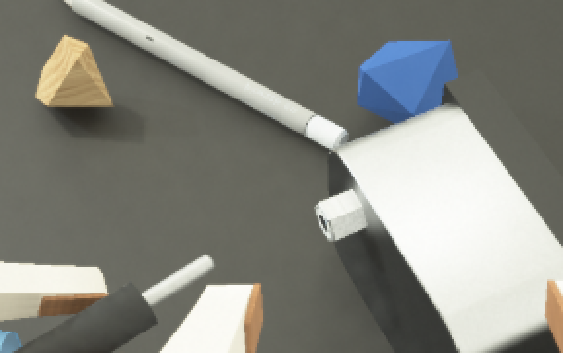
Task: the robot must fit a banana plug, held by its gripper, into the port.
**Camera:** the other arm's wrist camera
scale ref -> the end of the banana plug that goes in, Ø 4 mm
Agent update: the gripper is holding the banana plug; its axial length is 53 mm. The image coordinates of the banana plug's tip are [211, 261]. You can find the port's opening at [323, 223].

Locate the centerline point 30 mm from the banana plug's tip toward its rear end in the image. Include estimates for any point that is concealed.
[95, 332]
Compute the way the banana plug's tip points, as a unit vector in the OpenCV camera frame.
[0.77, -0.53, 0.36]
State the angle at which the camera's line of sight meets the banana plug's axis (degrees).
76°
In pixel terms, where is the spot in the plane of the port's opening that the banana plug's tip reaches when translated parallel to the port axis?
[317, 217]
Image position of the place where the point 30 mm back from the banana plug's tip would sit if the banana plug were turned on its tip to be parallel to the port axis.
[83, 313]
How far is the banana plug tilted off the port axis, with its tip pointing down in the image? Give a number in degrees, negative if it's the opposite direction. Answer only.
-9
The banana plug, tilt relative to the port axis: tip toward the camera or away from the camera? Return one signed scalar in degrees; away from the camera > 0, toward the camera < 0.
+8
